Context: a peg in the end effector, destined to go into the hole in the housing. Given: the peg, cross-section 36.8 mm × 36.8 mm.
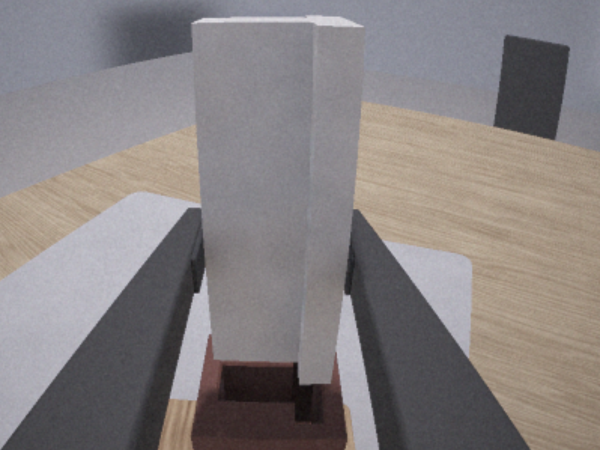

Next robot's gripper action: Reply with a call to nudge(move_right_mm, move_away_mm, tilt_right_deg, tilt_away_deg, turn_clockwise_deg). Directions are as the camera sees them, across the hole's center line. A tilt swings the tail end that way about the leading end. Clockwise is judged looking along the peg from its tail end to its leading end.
nudge(0.0, 0.0, 0, 0, 0)
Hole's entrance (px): (270, 382)
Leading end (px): (271, 342)
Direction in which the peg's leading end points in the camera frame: [0.01, 0.92, 0.39]
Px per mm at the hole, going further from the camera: 2.0
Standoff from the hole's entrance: 20.9 mm
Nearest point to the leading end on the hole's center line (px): (271, 342)
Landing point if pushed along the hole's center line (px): (270, 382)
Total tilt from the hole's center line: 0°
